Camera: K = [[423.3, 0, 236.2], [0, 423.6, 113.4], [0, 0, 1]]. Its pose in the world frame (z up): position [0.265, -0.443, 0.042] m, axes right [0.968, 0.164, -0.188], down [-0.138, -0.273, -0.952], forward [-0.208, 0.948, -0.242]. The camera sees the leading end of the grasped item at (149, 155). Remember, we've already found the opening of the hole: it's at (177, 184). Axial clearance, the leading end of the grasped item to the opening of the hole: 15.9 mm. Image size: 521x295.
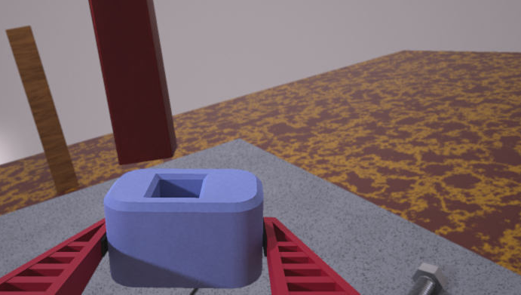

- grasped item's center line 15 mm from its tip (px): (136, 78)
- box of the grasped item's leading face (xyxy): [118, 145, 177, 165]
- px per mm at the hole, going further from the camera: 1.7
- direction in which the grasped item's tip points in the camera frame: [0.14, 0.98, 0.15]
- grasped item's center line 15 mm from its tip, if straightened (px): (145, 79)
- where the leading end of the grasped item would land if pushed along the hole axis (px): (154, 228)
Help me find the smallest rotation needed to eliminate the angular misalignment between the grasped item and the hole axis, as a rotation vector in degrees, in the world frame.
[5, 9, -1]
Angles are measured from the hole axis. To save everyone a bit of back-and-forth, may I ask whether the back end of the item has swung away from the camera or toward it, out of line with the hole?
Away
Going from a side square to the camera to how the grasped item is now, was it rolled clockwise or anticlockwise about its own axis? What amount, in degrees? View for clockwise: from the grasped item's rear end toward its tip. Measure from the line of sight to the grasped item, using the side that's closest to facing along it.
clockwise, 11°
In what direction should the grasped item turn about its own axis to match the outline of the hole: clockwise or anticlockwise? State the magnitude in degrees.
clockwise, 4°
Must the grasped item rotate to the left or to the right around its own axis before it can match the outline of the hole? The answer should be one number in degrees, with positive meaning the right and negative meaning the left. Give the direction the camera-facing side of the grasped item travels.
-4
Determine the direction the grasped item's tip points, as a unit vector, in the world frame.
[-0.03, -0.10, -0.99]
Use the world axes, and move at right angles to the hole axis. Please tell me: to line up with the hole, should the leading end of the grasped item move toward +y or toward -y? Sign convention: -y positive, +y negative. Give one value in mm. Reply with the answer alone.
-21
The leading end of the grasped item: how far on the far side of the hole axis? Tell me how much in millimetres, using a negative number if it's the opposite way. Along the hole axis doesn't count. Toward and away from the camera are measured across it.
-20
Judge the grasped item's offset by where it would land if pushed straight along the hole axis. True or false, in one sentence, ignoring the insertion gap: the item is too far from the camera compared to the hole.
False, it is not too far from the camera.
